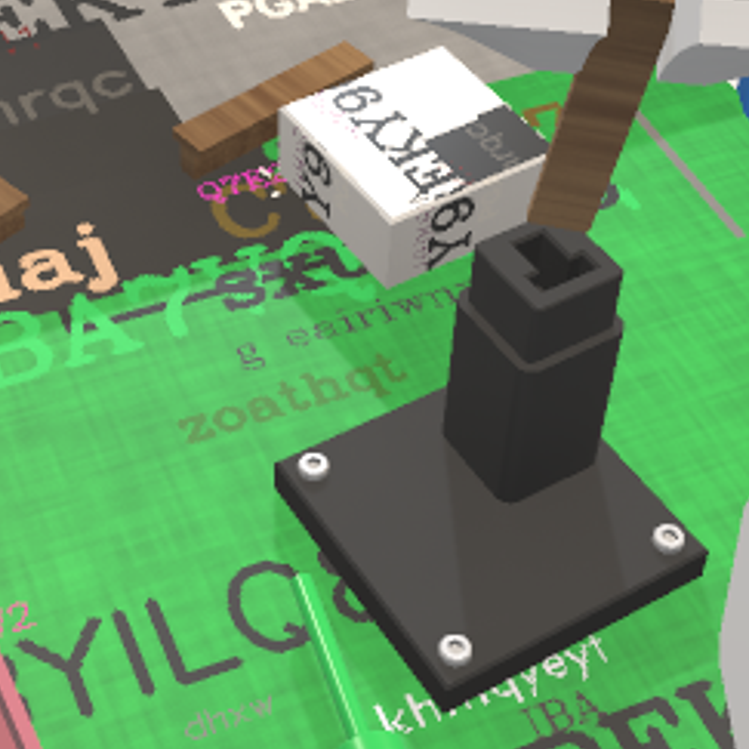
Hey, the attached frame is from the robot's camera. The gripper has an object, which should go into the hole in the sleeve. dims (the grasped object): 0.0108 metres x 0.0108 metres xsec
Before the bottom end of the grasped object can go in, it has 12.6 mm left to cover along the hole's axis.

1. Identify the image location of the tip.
(559,203)
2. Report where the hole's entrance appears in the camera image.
(548,257)
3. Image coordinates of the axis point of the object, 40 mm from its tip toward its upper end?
(619,38)
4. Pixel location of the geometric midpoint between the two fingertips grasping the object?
(619,50)
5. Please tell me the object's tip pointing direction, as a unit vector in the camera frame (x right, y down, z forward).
[-0.12, 0.58, 0.81]
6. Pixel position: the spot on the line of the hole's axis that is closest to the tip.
(557,204)
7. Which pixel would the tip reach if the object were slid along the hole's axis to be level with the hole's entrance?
(550,256)
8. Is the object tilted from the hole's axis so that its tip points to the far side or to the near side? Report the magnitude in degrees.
Far side, 8°
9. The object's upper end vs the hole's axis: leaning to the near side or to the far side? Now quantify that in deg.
Near side, 8°
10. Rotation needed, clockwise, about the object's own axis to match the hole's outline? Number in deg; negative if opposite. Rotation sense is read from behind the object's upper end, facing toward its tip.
-38
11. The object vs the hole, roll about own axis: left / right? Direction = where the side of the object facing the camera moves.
Left
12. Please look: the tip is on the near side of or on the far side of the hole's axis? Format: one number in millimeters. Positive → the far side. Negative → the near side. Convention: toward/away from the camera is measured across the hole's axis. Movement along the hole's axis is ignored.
0.2
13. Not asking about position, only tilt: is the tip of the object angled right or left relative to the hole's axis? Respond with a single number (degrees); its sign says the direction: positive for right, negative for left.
-7
